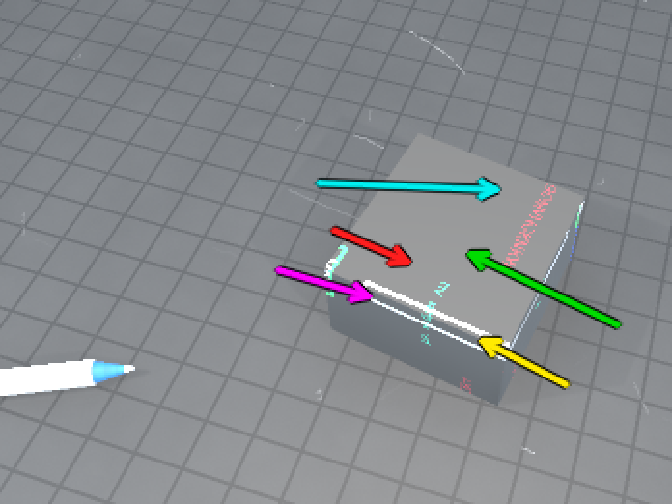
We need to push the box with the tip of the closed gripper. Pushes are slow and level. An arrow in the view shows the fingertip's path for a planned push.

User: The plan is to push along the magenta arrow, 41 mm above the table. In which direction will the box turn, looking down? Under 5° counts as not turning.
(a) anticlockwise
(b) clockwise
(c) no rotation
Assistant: a
